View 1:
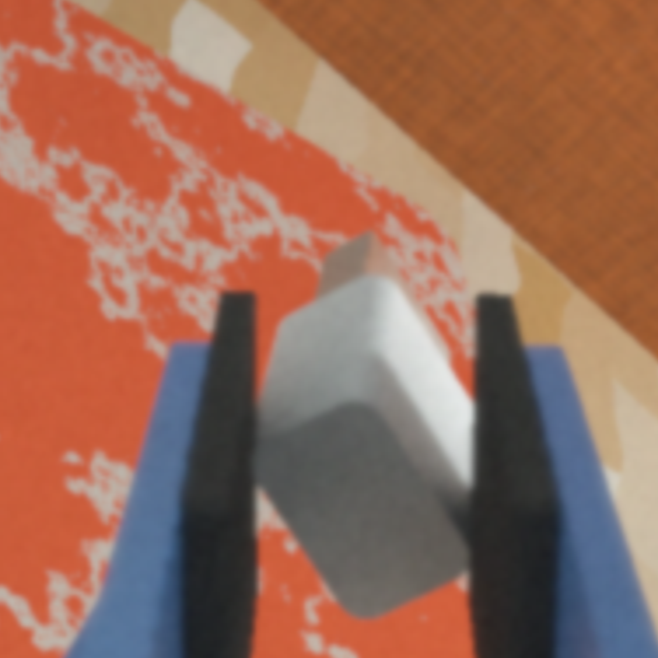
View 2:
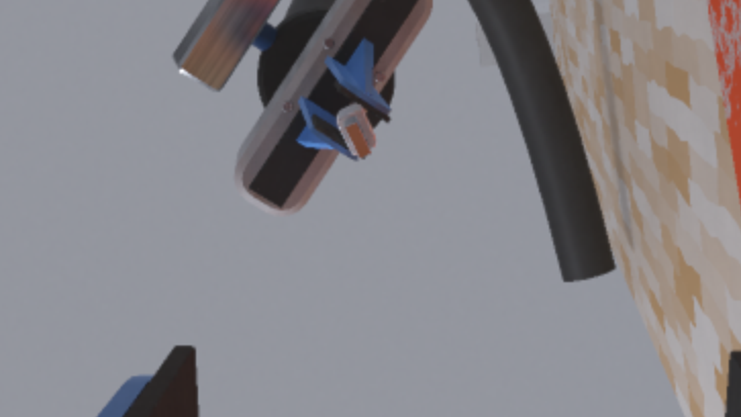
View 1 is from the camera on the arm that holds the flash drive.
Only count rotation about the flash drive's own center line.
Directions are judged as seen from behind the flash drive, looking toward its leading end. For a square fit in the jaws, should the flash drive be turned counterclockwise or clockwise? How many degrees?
clockwise, 32 degrees
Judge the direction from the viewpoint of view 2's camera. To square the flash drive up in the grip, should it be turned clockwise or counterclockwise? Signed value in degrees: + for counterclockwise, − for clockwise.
32
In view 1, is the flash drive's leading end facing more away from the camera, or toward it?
away
